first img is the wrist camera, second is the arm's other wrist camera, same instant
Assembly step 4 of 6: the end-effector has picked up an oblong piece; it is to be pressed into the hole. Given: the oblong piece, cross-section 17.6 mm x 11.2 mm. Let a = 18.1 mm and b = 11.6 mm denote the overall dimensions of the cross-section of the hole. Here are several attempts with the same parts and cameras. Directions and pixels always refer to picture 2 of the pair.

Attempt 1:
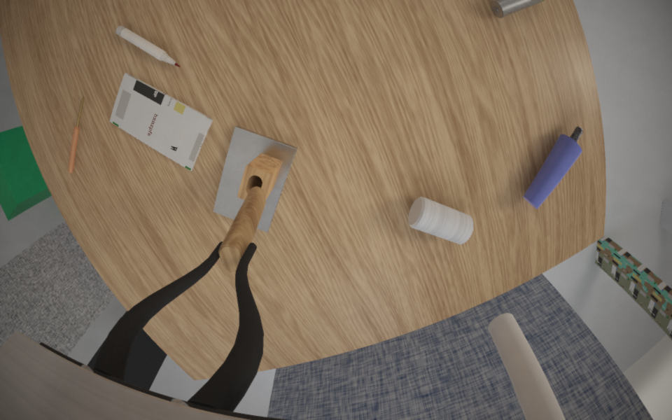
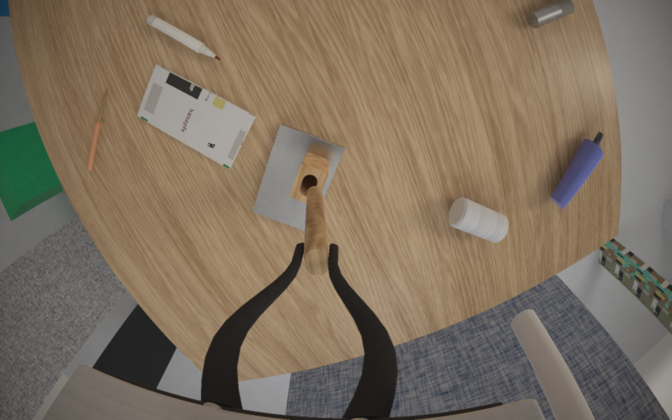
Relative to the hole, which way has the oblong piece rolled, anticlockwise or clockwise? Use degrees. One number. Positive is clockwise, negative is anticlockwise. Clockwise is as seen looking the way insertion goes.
-29
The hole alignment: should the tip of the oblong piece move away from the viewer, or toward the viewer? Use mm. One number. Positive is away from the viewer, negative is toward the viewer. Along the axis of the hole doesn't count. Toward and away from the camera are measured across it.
-3
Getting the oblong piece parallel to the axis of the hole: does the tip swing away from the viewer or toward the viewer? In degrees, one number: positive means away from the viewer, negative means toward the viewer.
1
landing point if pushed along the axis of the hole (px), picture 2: [316, 191]

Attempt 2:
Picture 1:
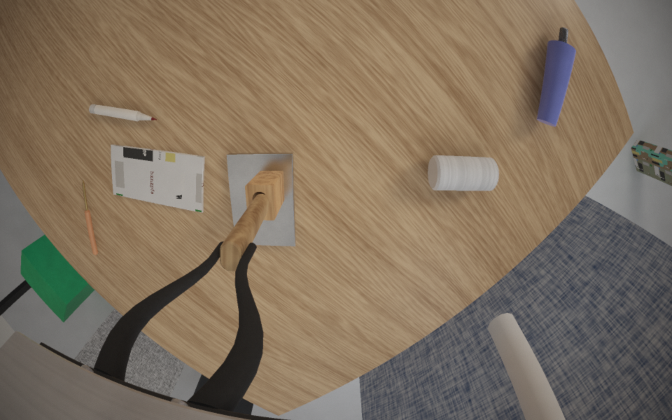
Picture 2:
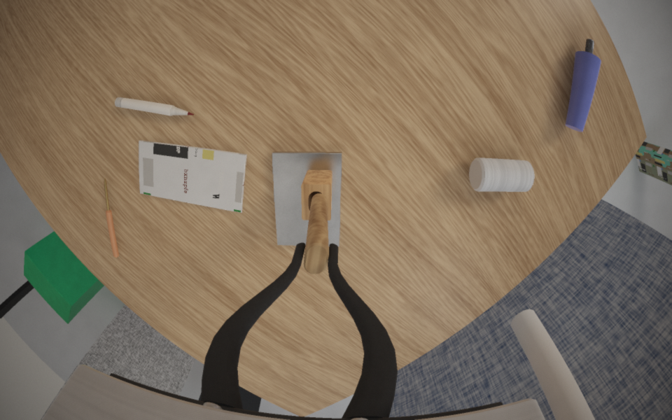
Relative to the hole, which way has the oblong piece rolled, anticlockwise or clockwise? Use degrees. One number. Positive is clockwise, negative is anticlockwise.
10
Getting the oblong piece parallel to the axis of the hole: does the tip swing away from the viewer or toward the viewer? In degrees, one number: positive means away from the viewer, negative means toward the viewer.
-2
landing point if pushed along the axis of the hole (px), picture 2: [318, 203]

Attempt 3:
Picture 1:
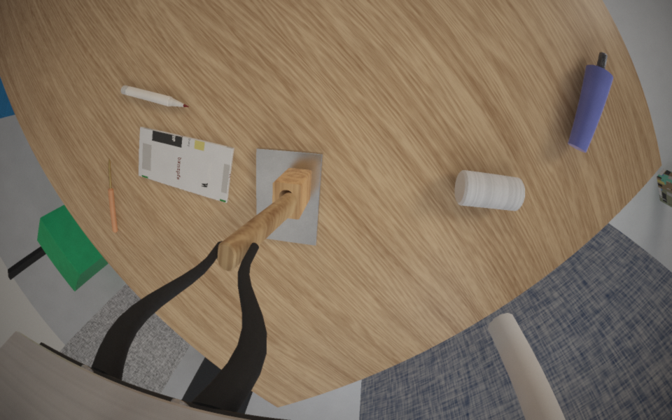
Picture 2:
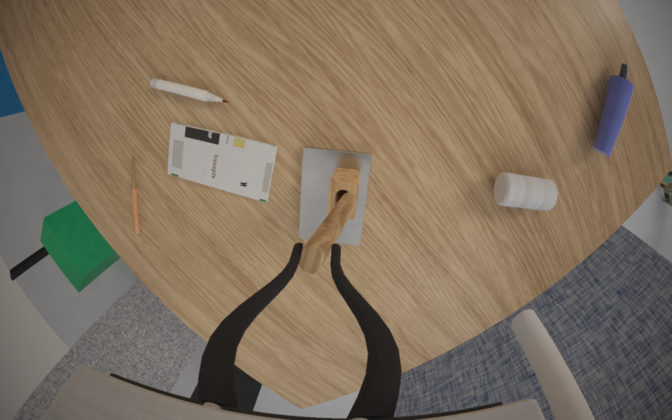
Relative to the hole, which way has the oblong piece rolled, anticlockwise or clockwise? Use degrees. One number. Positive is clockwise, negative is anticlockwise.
12
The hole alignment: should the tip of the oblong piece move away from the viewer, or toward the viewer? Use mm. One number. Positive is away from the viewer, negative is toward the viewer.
2
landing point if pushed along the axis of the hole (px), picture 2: [348, 199]

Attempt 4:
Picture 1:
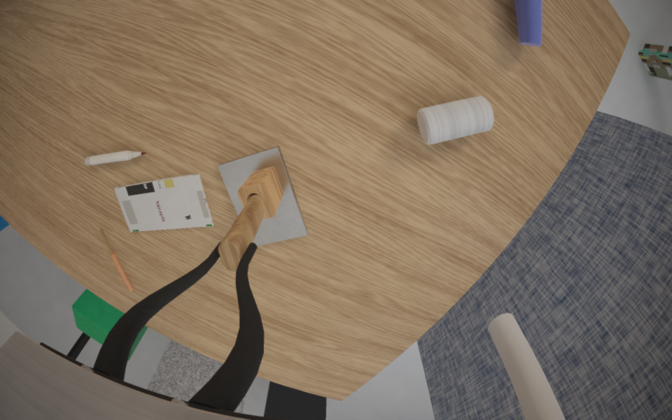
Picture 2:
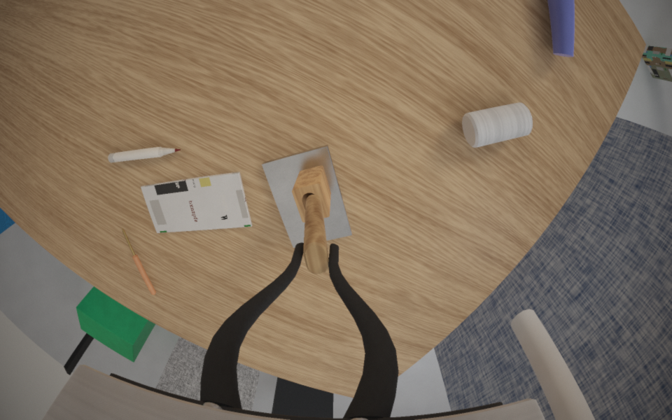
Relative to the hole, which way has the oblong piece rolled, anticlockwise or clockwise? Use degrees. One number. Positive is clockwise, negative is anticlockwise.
6
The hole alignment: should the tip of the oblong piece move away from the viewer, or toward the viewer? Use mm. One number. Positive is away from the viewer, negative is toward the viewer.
1
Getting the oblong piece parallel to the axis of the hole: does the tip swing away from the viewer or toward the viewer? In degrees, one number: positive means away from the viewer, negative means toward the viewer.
-8
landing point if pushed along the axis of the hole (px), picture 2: [314, 202]

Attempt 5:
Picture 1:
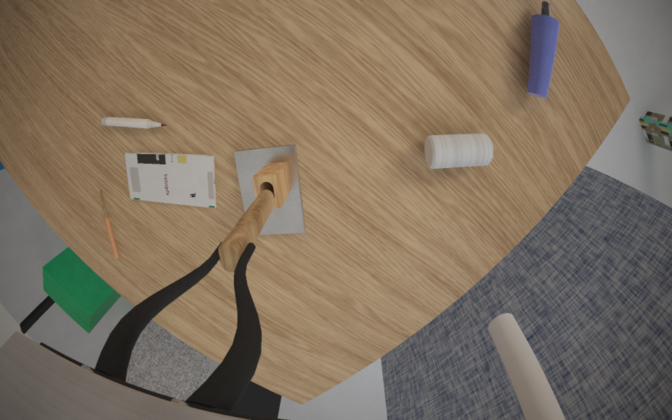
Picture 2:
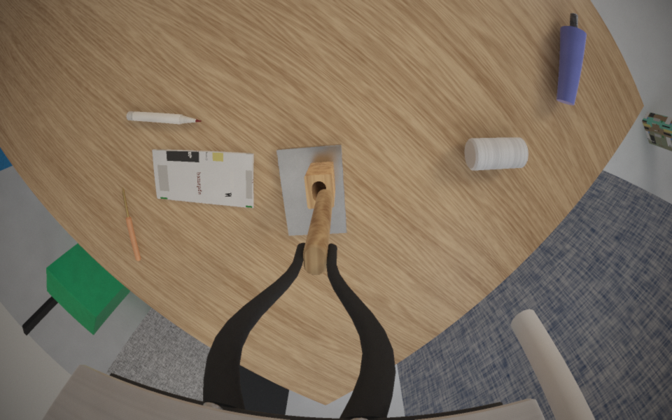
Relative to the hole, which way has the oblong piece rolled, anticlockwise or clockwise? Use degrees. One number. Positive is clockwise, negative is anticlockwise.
5
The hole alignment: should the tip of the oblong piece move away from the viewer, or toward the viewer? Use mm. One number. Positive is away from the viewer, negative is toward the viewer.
3
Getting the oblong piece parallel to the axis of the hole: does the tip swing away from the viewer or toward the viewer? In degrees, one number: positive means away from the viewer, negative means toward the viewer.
0
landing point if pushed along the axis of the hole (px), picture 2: [326, 190]

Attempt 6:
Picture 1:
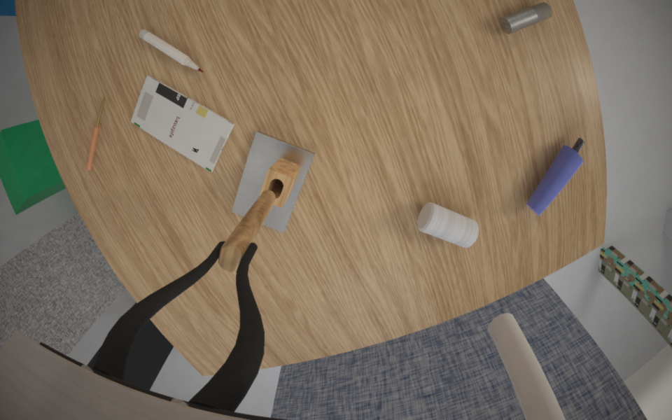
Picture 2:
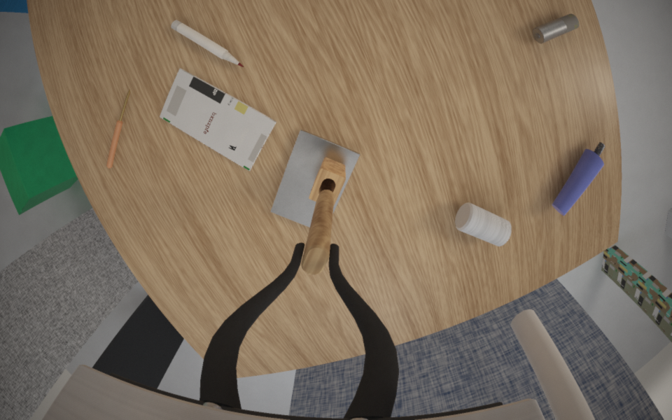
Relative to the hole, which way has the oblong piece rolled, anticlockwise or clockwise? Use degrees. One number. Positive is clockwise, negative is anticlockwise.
0
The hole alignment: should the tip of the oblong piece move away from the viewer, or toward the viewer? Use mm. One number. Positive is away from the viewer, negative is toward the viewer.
0
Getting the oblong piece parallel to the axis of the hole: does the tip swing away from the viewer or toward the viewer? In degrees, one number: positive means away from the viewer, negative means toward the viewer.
0
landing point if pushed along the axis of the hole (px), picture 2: [327, 188]
